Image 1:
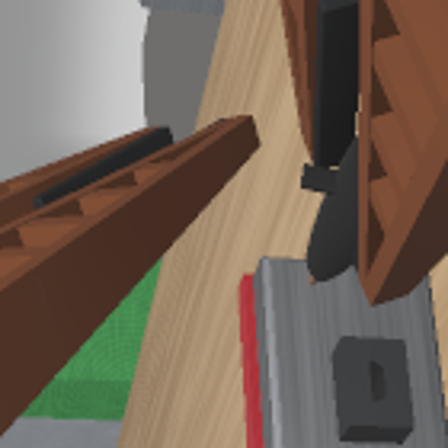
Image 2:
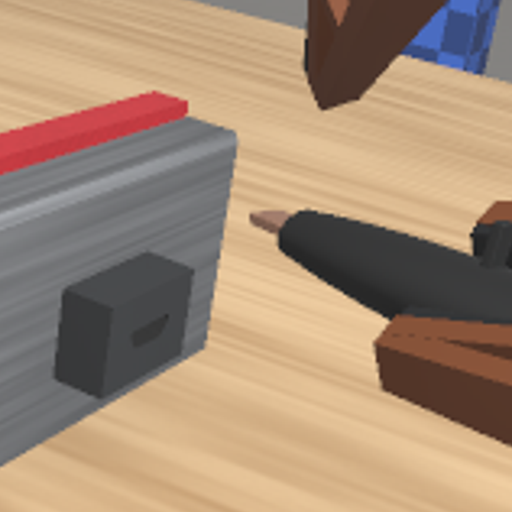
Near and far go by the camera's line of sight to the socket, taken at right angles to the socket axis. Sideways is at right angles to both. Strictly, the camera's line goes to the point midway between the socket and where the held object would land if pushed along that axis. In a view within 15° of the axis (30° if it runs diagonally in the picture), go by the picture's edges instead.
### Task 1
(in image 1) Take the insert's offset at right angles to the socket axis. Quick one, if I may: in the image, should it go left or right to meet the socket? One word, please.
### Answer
right

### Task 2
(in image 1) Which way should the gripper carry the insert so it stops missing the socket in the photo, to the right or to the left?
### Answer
It should carry it to the right.

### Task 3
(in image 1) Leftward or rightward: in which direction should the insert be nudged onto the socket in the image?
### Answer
Rightward

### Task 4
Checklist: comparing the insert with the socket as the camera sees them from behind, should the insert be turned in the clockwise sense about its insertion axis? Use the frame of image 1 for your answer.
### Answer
No

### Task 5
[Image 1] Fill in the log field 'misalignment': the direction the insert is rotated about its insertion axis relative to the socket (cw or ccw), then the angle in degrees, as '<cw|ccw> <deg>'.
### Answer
cw 9

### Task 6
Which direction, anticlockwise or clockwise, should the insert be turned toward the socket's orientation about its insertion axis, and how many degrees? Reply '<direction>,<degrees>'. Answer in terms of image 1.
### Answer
anticlockwise,9

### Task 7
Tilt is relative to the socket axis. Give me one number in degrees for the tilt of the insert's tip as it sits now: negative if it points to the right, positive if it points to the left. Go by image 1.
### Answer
+4°

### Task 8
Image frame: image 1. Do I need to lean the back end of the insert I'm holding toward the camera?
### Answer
No.

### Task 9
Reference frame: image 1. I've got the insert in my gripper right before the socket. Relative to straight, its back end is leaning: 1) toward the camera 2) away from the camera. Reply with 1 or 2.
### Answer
1

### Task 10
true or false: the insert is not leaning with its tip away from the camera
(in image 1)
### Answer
false

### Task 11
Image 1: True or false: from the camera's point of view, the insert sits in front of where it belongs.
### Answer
False

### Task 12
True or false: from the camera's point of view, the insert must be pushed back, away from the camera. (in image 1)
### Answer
False

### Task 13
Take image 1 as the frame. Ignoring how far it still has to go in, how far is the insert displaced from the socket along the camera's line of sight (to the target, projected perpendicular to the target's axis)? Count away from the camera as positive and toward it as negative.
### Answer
+10.6 mm
